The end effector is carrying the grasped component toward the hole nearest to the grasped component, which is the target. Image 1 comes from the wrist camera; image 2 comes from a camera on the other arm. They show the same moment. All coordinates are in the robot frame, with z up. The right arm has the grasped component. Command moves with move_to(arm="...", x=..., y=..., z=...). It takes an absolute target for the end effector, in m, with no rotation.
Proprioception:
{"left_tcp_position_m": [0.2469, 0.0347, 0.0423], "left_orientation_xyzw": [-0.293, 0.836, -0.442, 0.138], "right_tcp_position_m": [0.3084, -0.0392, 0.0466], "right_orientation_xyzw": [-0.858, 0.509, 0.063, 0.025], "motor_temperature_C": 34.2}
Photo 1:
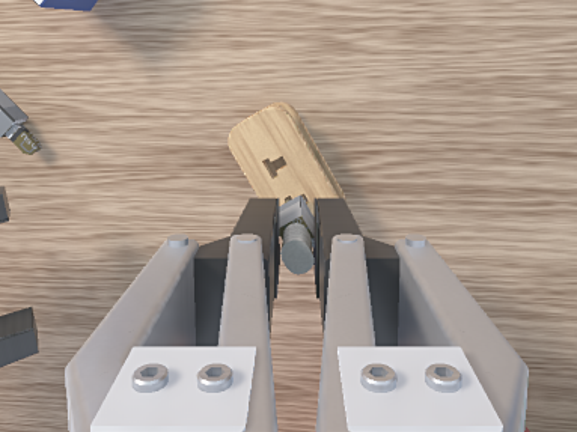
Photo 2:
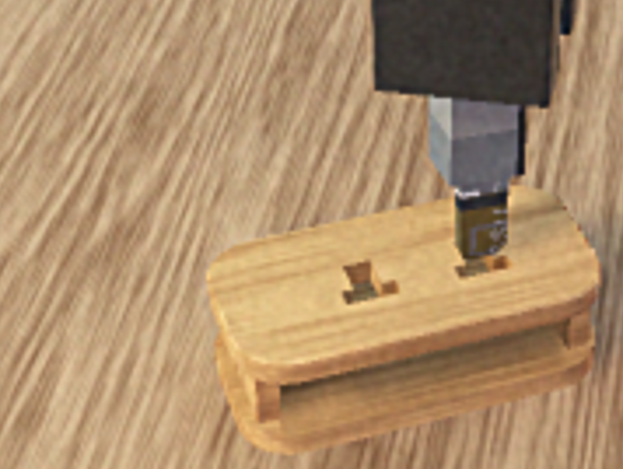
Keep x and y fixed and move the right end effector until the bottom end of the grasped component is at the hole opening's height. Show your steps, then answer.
Now at [0.3084, -0.0392, 0.0466]
Move by [0.0000, 0.0000, -0.0011]
x: 0.3084 + 0.0000 = 0.3084
y: -0.0392 + 0.0000 = -0.0392
z: 0.0466 - 0.0011 = 0.0455
Final answer: move_to(arm="right", x=0.3084, y=-0.0392, z=0.0455)
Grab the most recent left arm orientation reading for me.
[-0.293, 0.836, -0.442, 0.138]
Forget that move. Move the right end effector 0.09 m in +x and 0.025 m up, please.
move_to(arm="right", x=0.3984, y=-0.0392, z=0.0716)
